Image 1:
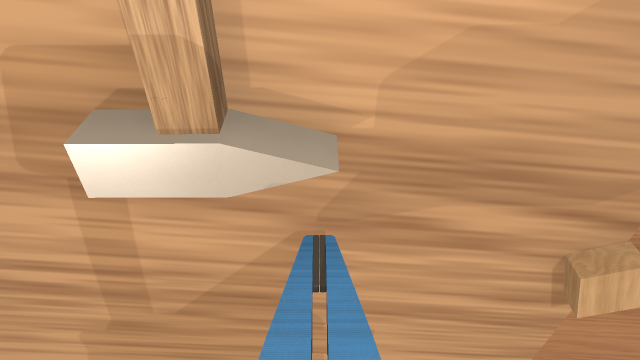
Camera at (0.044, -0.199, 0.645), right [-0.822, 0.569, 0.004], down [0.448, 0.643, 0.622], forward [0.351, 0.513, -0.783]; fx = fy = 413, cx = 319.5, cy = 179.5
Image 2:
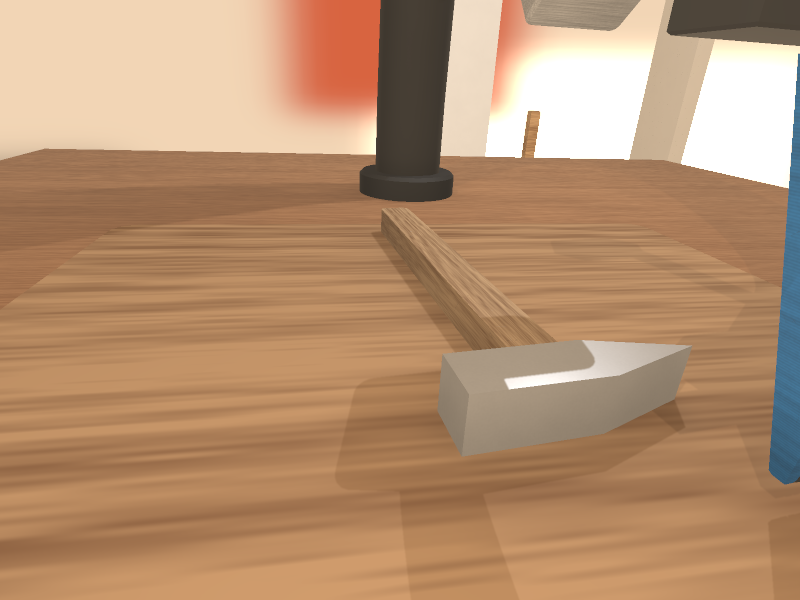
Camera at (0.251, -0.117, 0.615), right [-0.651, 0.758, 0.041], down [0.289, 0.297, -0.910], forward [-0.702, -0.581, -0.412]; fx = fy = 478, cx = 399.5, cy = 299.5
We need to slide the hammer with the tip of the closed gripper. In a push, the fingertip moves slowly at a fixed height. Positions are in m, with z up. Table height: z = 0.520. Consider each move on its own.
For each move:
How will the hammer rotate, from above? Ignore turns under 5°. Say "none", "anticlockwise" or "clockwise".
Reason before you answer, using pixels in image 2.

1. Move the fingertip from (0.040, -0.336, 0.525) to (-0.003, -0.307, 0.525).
Center of mass: (528, 364)
Path: (349, 232) to (425, 229)
Looking along the push, its line passes 0.178 m left of the center of mass.
Pushing on the left turns it clockwise.
Answer: clockwise

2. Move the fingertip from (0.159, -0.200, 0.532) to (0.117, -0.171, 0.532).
Center of mass: (528, 364)
Path: (378, 378) to (526, 361)
Looking along the push, its line passes 0.001 m right of the center of mass.
That leaves almost no lever to turn it.
Answer: none

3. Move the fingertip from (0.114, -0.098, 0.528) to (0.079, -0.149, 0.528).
Center of mass: (528, 364)
Path: (793, 476) to (629, 353)
Looking along the push, its line passes 0.043 m right of the center of mass.
Pushing on the right turns it counterclockwise.
Answer: anticlockwise

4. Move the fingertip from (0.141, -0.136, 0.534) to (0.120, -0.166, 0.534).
Center of mass: (528, 364)
Path: (612, 442) to (539, 366)
Looking along the push, its line passes 0.001 m left of the center of mass.
That leaves almost no lever to turn it.
Answer: none

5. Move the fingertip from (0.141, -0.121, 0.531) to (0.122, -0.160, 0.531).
Center of mass: (528, 364)
Path: (673, 483) to (552, 385)
Looking along the push, its line passes 0.001 m left of the center of mass.
That leaves almost no lever to turn it.
Answer: none
